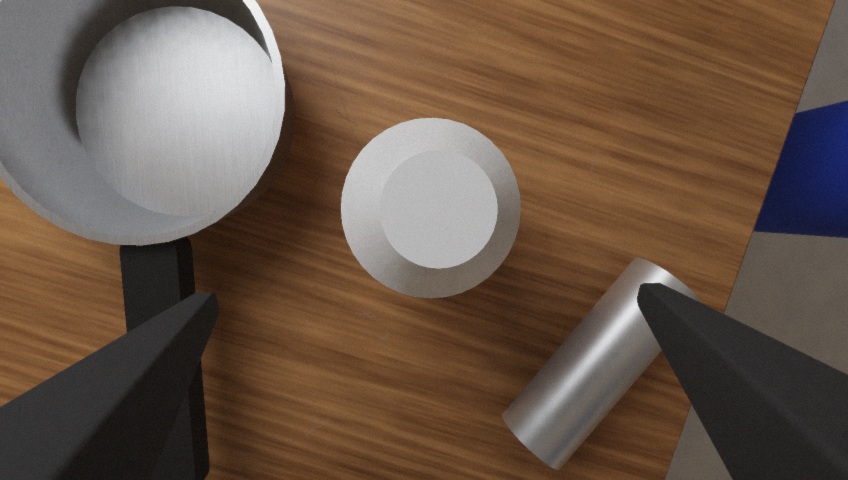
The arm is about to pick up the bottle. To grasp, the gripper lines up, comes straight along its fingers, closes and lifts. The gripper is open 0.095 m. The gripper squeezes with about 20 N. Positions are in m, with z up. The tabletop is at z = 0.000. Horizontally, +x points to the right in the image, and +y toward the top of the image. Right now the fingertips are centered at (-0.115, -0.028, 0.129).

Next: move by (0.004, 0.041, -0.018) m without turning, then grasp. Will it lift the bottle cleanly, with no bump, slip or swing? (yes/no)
no

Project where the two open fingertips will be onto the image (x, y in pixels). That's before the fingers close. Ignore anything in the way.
(258, 125) and (627, 121)
